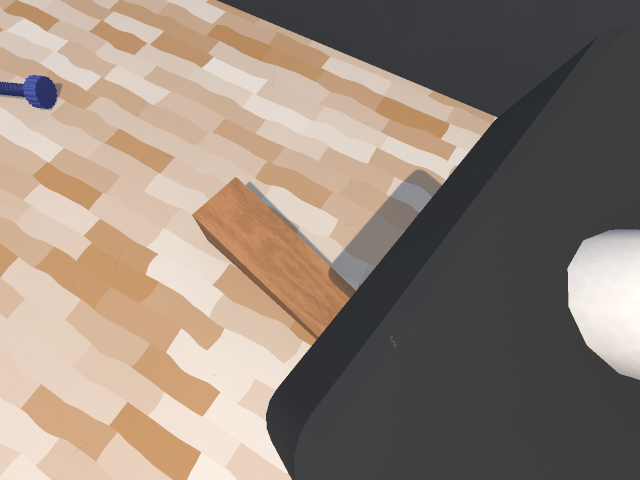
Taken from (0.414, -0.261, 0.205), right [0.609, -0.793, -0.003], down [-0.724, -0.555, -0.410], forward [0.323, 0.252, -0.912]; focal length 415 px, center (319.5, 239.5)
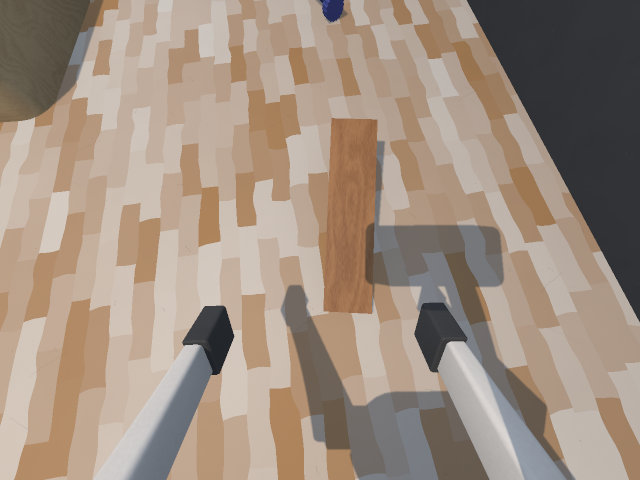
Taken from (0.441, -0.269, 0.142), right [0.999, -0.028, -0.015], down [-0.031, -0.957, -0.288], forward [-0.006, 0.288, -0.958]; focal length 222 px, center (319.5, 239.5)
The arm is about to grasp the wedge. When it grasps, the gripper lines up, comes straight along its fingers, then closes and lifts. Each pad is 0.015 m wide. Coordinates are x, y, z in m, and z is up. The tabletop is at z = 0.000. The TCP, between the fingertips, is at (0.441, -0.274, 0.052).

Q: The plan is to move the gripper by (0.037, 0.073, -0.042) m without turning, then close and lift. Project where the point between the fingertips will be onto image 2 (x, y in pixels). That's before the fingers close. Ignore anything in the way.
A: (376, 196)

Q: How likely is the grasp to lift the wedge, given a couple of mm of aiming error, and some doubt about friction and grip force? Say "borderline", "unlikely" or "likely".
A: likely

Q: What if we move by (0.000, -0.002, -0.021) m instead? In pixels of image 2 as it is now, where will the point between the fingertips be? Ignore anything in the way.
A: (323, 322)

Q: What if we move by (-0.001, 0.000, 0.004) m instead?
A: (322, 321)
